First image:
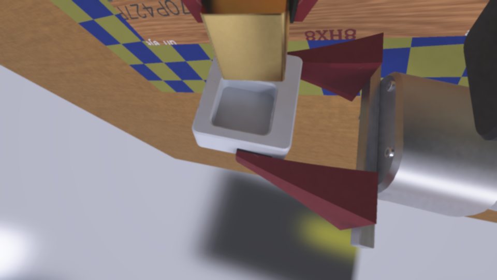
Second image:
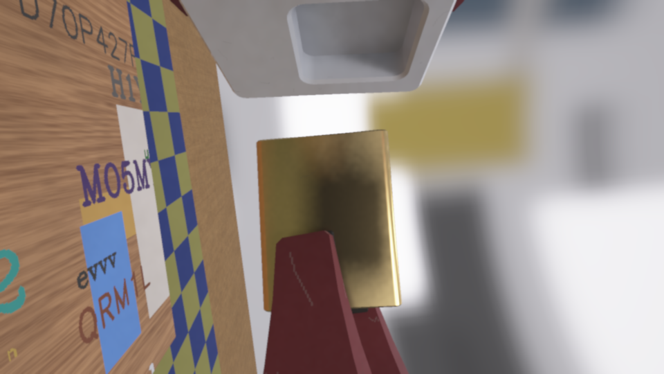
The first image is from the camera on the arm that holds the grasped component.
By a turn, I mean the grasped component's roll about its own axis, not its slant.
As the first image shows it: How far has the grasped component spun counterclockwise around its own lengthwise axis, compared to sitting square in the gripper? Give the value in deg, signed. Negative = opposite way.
-7.5
